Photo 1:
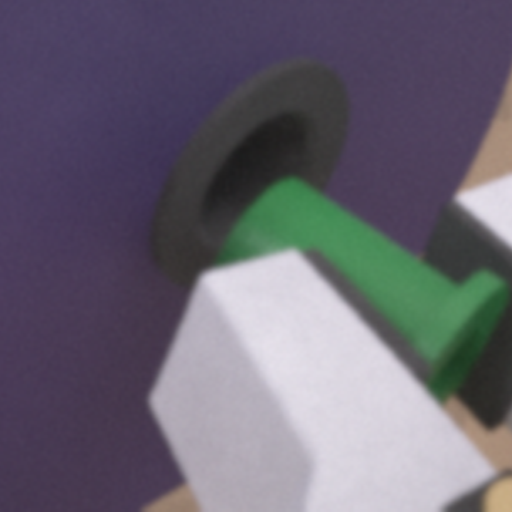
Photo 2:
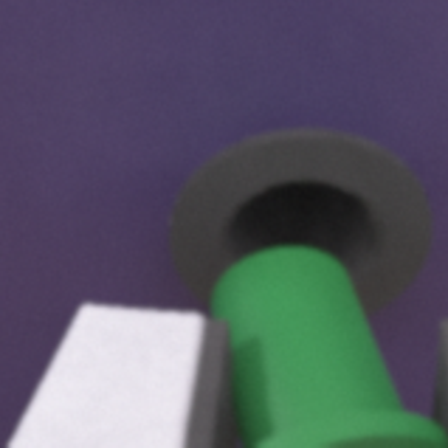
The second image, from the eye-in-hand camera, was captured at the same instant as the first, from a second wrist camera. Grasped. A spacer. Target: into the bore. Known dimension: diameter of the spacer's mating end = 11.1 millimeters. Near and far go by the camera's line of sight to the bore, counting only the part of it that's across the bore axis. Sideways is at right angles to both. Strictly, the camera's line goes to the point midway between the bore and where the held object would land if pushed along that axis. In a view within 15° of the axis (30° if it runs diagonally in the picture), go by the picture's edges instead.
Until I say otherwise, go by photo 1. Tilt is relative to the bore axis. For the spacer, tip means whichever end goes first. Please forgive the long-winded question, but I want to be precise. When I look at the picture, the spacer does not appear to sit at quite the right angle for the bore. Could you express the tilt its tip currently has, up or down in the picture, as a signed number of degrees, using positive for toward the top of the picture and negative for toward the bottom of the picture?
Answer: -5°
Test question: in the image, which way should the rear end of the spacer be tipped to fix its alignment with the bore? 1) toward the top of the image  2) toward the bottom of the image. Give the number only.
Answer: 2
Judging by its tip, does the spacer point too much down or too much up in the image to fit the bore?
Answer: down
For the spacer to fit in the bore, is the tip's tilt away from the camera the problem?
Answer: No
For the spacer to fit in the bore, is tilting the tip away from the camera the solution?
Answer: Yes
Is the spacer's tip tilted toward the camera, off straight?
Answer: Yes.
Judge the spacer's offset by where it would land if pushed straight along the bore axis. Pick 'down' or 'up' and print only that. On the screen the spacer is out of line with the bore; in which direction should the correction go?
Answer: up
